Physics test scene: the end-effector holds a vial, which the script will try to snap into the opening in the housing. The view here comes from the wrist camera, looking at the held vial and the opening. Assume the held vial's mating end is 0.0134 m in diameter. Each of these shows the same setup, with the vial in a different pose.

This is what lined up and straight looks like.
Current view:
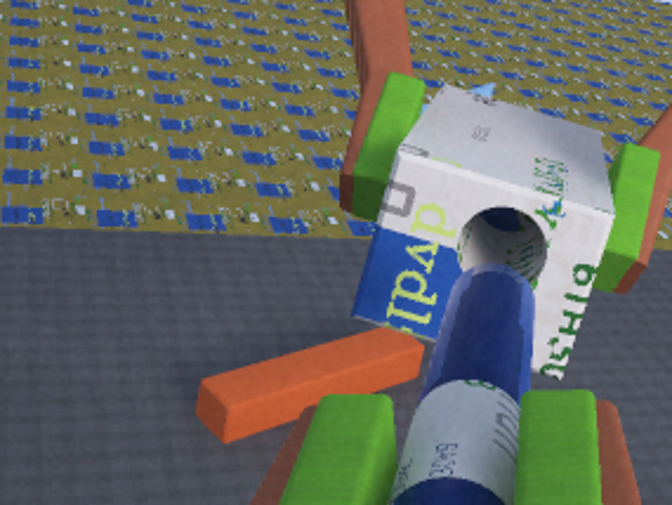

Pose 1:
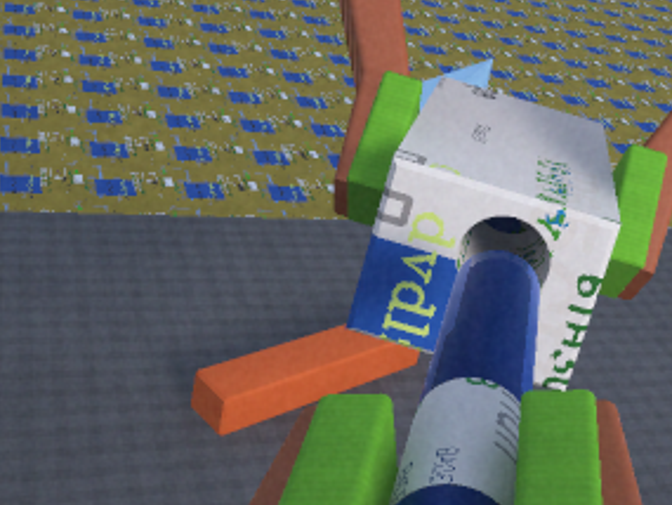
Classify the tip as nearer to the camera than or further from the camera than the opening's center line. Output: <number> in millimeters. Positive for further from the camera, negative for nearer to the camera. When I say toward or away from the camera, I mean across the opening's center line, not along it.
-2.4
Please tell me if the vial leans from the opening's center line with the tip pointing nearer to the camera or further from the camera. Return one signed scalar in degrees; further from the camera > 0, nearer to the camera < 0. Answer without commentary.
-1
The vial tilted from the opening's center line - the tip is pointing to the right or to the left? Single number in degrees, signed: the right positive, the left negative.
1

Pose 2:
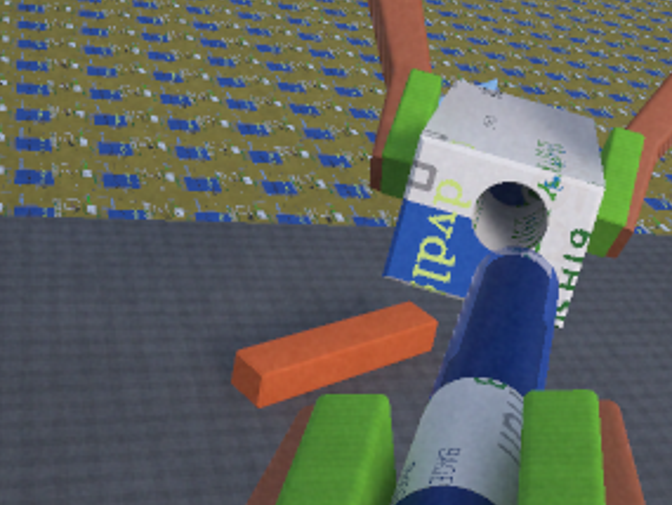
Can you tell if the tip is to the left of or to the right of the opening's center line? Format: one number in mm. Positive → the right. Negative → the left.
2.8
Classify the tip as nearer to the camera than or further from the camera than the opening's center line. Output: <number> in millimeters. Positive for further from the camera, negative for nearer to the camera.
-7.6
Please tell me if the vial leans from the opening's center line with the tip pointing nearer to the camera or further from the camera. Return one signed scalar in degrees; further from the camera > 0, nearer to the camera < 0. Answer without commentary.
-3
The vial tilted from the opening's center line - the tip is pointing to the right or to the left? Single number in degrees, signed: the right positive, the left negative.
3

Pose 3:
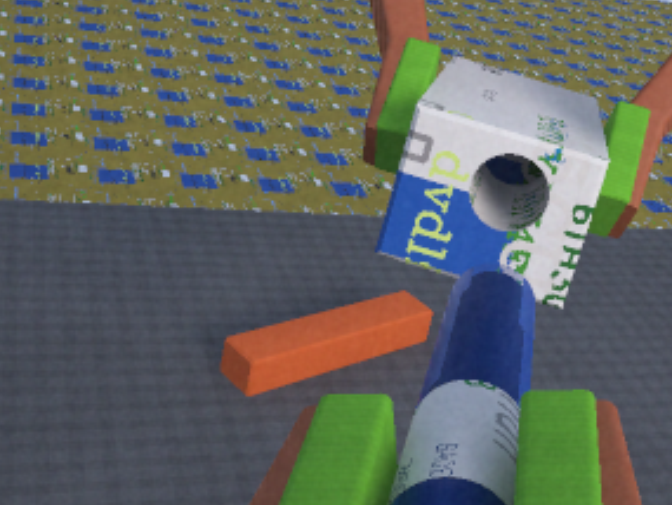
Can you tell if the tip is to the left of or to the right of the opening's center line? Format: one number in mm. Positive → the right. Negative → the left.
-0.1
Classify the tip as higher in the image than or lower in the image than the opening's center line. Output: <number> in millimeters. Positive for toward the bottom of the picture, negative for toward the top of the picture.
3.8
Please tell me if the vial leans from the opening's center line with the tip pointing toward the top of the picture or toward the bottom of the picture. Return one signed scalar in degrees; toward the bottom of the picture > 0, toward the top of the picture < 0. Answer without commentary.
0
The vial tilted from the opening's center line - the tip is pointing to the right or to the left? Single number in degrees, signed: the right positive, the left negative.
0

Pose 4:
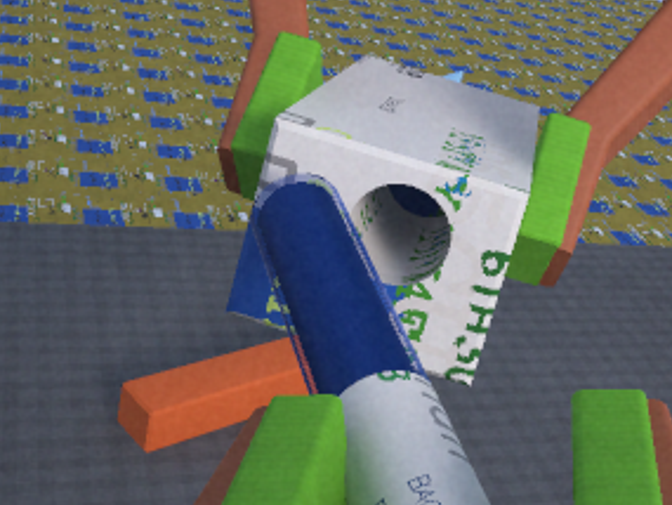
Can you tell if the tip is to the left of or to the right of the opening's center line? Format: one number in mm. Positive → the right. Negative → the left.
-13.8
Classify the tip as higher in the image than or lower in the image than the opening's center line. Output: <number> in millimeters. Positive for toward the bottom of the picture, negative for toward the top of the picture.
-6.2
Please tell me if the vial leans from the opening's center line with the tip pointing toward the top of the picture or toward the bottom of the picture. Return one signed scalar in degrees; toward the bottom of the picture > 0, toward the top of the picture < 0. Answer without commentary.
-19
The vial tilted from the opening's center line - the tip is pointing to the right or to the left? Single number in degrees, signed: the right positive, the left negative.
-25

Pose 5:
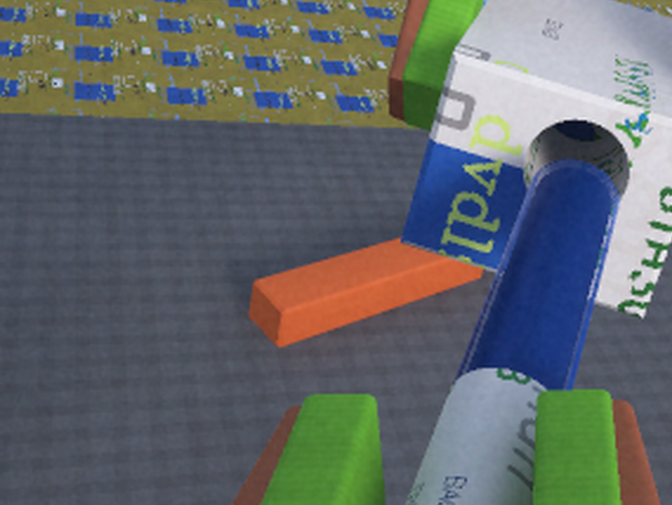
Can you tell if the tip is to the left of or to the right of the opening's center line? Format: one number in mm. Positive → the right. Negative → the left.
0.4
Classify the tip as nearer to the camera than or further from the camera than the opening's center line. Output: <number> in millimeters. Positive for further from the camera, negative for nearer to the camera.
1.1
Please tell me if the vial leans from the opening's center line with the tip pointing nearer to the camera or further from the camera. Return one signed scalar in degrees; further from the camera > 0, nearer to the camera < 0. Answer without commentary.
-15
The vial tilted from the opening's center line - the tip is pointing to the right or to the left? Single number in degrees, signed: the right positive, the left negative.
6

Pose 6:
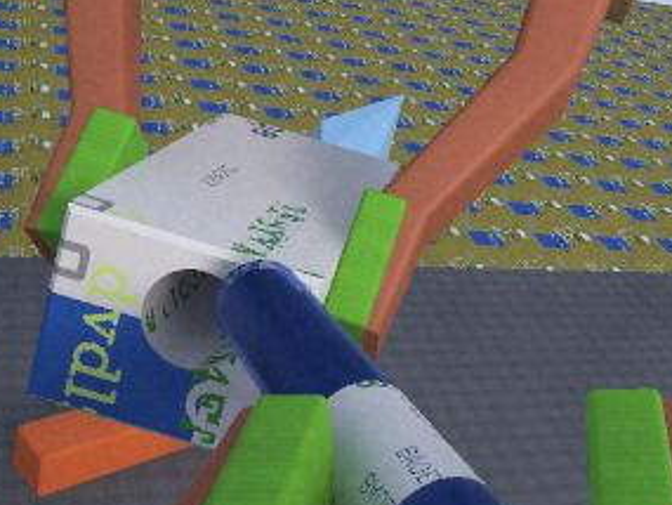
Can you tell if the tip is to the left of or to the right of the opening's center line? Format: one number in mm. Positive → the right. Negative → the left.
11.1
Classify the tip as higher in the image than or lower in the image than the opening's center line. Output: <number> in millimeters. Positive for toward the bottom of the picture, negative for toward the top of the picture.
-4.5
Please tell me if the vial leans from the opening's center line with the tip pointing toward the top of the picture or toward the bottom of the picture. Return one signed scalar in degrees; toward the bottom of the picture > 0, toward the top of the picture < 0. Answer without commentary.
-3
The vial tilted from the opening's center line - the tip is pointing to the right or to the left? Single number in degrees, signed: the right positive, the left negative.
-31

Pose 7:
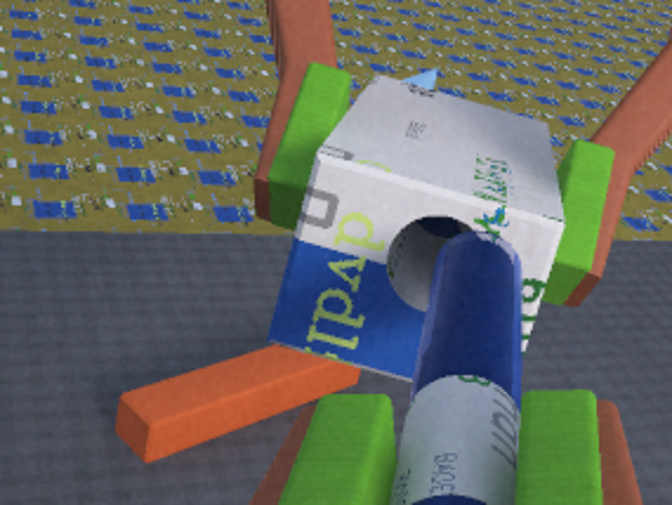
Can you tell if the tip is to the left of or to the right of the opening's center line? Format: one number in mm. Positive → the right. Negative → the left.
6.3
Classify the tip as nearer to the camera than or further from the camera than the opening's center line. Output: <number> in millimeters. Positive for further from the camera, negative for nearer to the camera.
-2.0
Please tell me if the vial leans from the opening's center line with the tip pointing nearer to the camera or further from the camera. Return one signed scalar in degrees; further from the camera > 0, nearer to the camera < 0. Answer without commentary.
-5
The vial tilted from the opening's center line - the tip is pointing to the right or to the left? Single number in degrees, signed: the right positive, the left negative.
0
